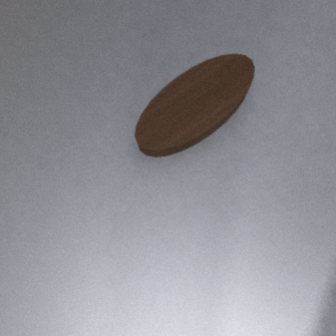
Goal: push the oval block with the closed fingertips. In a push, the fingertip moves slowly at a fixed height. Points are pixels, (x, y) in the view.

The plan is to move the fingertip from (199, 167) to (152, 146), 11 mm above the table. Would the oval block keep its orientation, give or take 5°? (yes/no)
no

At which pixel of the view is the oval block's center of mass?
(194, 106)

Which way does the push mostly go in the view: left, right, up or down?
left
